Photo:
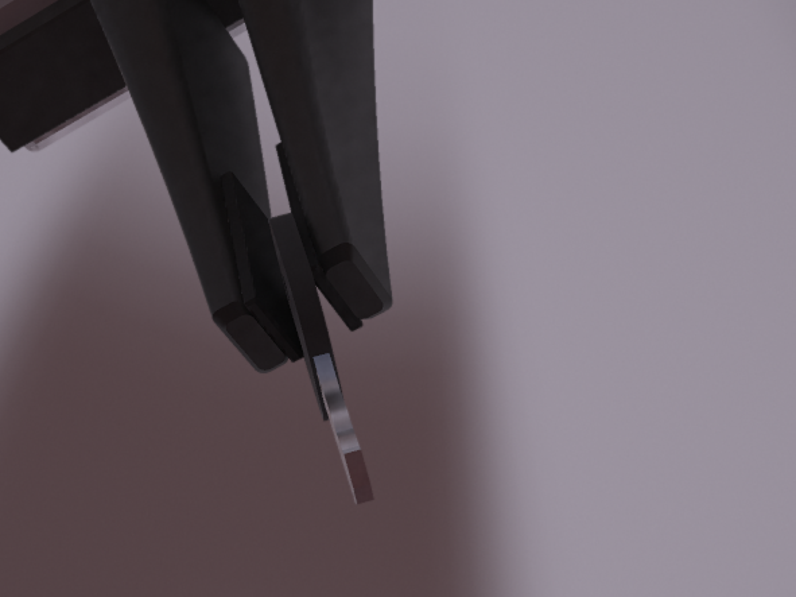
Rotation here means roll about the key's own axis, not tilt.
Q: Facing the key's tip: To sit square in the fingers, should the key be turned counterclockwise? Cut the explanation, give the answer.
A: Yes

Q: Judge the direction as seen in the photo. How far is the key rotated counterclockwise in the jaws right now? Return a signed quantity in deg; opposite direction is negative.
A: -19

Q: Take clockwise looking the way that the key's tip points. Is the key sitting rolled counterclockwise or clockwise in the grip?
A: Counterclockwise
